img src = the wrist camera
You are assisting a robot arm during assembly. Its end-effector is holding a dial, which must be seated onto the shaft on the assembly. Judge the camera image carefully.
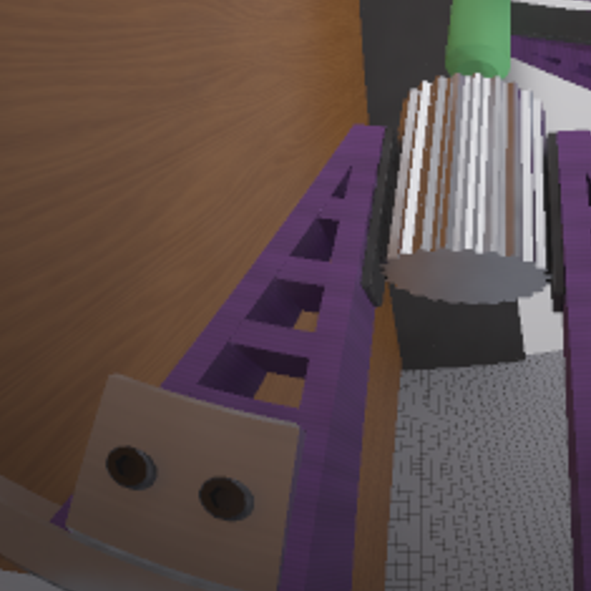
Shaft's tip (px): (476, 74)
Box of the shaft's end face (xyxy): [455, 60, 497, 87]
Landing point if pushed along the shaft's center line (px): (476, 74)

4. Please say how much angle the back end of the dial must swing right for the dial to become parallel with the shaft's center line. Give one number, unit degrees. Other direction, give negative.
0
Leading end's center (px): (473, 115)
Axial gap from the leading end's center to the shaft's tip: 7.1 mm
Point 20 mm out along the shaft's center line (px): (468, 202)
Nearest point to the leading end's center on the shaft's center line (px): (474, 115)
